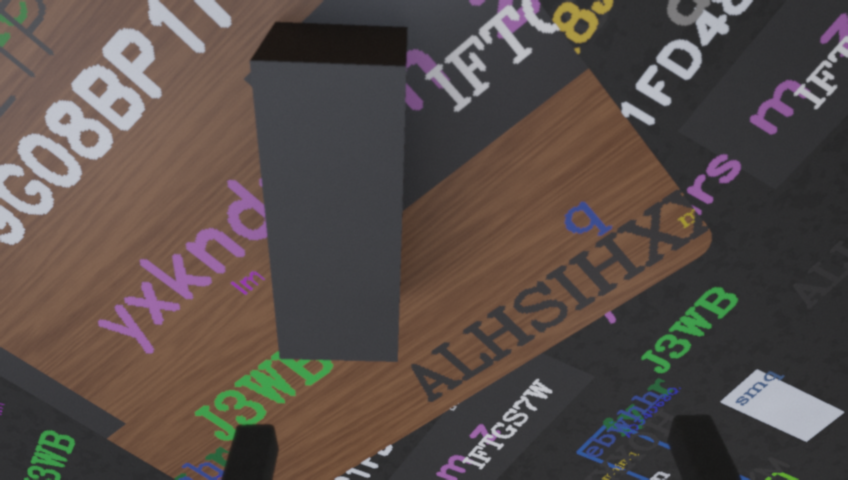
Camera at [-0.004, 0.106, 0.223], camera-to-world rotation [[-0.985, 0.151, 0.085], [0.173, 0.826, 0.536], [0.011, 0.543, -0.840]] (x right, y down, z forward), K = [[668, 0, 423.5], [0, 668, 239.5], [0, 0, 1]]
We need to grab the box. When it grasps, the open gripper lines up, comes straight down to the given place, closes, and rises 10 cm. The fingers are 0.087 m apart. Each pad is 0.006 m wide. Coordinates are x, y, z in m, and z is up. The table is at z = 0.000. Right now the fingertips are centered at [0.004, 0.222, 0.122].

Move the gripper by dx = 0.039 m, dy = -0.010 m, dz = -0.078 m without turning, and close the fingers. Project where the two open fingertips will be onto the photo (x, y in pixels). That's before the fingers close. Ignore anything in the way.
[192, 237] and [466, 231]

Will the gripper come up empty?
Yes
